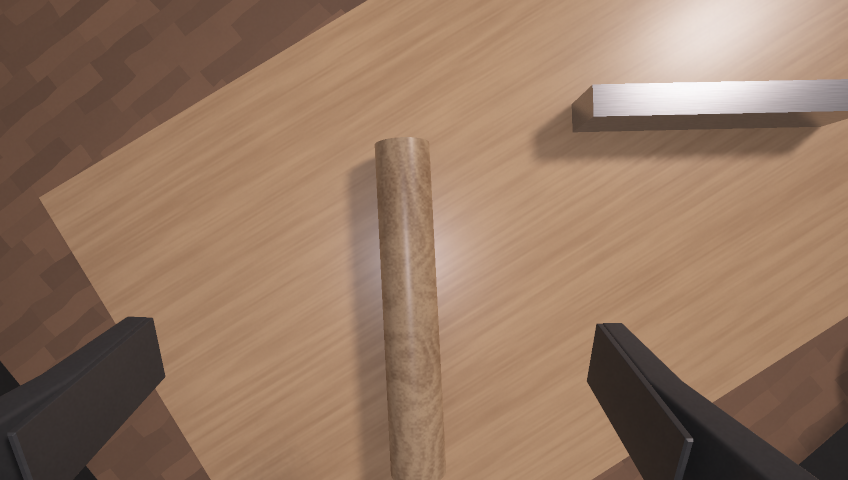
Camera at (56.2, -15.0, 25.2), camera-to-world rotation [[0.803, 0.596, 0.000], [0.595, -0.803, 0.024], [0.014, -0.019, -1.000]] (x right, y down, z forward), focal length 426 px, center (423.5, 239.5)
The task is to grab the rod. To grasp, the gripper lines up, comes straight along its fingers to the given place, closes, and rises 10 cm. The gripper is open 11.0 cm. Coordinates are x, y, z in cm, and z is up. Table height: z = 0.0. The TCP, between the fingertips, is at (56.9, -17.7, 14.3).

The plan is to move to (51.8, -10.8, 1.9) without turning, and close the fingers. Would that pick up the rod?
Yes.

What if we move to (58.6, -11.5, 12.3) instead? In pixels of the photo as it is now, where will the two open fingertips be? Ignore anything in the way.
(370, 201) and (727, 207)

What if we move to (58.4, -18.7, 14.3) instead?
(183, 412) and (614, 416)

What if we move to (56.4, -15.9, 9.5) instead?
(258, 268) and (556, 273)

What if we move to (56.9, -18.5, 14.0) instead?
(148, 369) and (569, 373)

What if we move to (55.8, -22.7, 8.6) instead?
(147, 400) and (433, 403)

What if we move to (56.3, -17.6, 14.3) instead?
(142, 328) and (573, 333)

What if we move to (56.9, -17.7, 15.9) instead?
(116, 364) and (620, 370)
